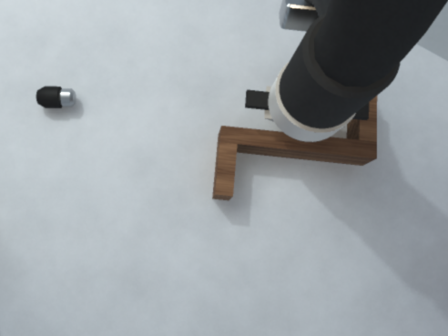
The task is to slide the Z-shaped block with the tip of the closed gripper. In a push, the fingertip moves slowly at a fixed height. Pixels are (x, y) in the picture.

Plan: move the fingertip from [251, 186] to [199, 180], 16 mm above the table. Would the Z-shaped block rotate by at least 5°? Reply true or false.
true
